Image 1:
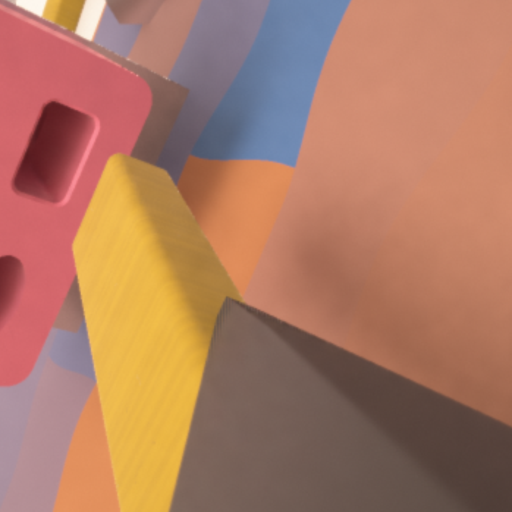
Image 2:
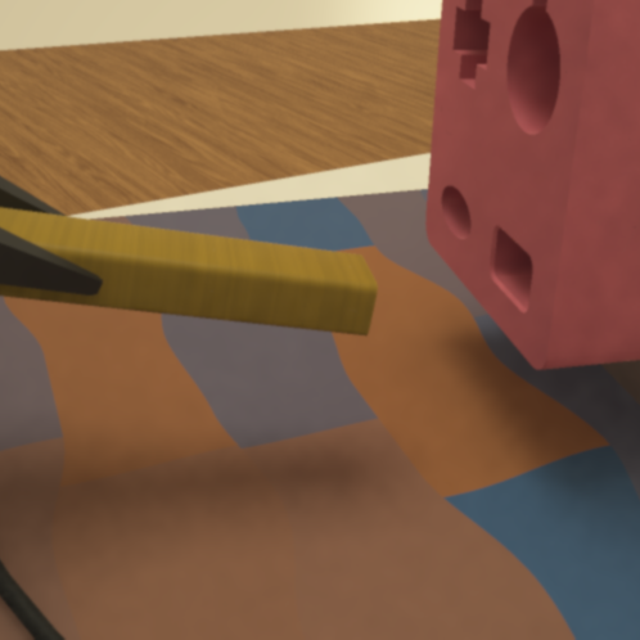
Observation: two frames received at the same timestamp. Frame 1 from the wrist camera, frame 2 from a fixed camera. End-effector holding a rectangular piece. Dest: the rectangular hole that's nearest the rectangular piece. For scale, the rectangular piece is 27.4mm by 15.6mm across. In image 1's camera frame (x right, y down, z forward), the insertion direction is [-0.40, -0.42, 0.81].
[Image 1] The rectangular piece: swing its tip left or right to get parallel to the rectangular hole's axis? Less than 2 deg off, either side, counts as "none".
Left
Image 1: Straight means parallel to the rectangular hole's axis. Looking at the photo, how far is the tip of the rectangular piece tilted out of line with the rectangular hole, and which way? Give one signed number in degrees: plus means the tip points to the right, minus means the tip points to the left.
11°
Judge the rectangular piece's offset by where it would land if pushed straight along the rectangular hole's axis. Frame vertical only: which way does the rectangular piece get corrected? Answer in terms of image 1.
Toward the top
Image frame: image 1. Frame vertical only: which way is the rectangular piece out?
Toward the bottom
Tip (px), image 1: (120, 213)
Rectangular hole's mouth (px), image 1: (55, 154)
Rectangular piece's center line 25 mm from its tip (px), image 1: (137, 258)
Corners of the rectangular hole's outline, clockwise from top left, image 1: (48, 98), (100, 120), (62, 207), (11, 189)
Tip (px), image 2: (363, 294)
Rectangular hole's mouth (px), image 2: (510, 267)
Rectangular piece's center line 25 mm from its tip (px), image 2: (276, 283)
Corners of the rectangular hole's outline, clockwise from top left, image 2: (495, 225), (532, 261), (526, 313), (490, 273)
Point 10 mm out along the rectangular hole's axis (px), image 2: (478, 270)
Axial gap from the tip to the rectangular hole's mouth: 44.4 mm
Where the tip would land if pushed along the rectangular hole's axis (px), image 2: (508, 283)
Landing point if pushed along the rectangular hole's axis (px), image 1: (71, 159)
